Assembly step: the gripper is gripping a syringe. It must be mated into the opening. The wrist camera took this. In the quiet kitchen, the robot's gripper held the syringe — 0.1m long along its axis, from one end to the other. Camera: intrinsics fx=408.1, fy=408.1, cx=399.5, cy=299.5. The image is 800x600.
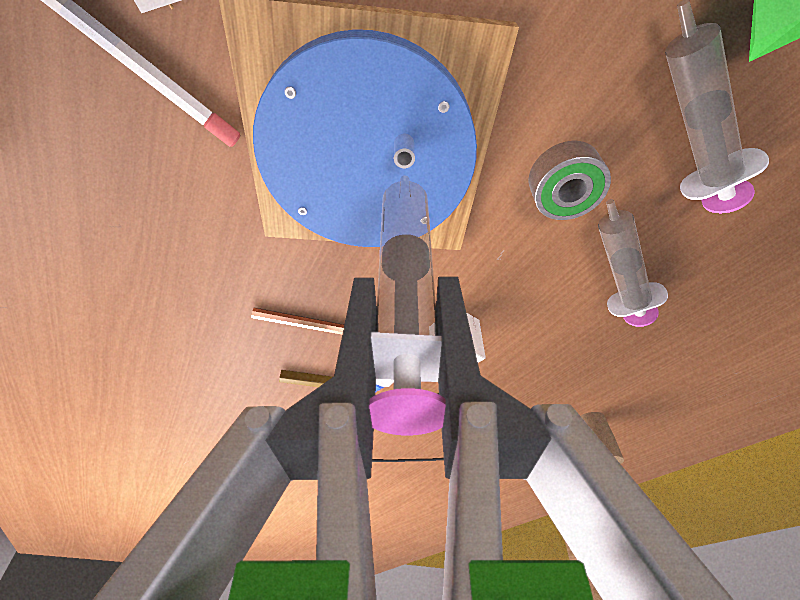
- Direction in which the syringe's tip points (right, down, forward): [0.00, -0.74, 0.67]
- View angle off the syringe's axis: 31.3°
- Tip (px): [404, 179]
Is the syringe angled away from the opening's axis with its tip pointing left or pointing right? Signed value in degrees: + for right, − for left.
0.1
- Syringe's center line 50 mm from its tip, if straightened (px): [406, 266]
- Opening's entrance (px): [404, 158]
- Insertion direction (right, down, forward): [0.00, -0.74, 0.67]
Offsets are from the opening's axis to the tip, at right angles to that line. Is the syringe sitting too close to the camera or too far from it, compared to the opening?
Too far
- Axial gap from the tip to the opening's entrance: 9.2 mm
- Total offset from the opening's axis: 3.7 mm
